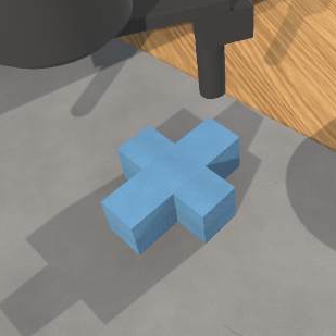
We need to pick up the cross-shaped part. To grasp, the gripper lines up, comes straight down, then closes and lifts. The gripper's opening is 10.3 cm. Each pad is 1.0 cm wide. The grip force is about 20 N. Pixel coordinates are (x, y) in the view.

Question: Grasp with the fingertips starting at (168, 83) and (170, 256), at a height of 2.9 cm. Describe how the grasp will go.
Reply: The fingers miss it, and close on air.
